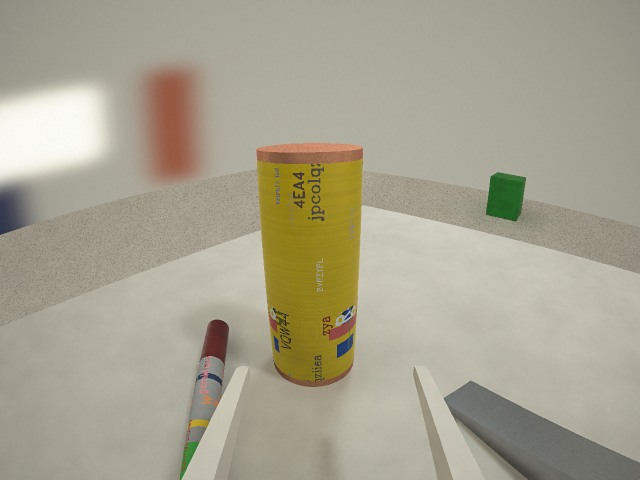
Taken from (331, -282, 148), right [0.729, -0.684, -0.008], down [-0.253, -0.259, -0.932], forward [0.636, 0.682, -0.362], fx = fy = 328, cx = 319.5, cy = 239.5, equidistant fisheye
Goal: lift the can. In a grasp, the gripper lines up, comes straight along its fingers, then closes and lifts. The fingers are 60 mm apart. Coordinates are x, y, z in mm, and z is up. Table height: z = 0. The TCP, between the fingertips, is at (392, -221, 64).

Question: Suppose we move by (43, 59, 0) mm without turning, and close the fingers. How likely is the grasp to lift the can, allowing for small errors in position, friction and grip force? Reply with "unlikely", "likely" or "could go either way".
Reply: likely

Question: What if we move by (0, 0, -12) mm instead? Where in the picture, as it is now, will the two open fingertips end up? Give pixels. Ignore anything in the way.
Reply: (254, 391) and (408, 390)

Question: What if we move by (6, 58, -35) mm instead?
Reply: (210, 353) and (318, 358)

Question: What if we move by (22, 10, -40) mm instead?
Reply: (286, 397) and (408, 395)
